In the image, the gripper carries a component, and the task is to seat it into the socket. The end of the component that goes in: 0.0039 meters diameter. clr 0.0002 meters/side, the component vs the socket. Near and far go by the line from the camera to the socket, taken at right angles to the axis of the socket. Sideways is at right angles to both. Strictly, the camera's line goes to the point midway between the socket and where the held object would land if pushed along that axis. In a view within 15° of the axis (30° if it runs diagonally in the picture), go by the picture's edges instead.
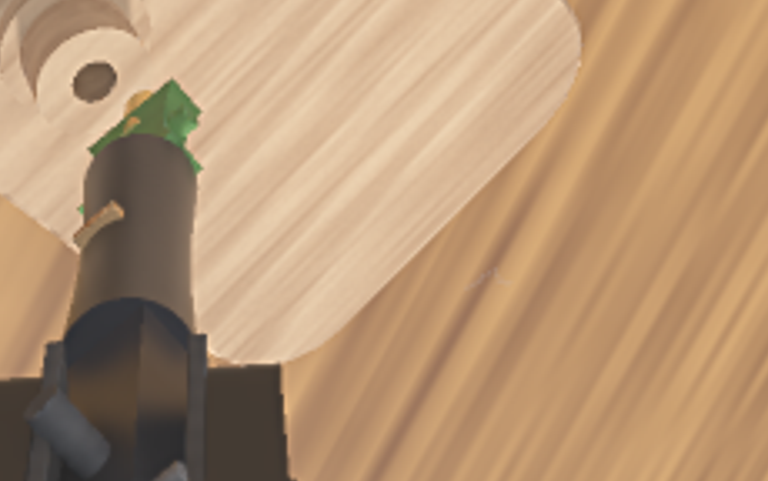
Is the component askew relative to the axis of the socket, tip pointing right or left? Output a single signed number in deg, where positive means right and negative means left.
11
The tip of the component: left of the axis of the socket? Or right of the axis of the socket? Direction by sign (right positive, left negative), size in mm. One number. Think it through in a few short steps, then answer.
Tip at (146, 108), socket at (94, 82)
Gap along the axis ≈ 5.6 mm
Pushed straight in, it lands at (128, 76)
Its miss has a component of 32.4 px right
Scale that way ≈ 10.76 px/mm
Offset = 32.4 / 10.76 = 3.0 mm
Answer: 3.0
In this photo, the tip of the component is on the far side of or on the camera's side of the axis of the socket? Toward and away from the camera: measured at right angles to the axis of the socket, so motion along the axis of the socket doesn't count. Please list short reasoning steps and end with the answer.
Tip at (146, 108), socket at (94, 82)
Gap along the axis ≈ 5.6 mm
Pushed straight in, it lands at (128, 76)
Its miss has a component of 11.9 px away from the camera
Scale that way ≈ 8.61 px/mm
Offset = 11.9 / 8.61 = 1.4 mm
Answer: Far side
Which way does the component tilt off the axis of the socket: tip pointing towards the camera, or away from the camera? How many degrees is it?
Away, 20 degrees
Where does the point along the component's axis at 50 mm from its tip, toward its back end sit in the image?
(126, 401)
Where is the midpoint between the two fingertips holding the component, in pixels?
(131, 407)
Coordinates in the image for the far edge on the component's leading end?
(152, 124)
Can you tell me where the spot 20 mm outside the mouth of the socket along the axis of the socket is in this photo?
(160, 209)
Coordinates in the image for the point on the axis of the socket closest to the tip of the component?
(111, 114)
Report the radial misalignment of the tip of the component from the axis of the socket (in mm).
3.3 mm
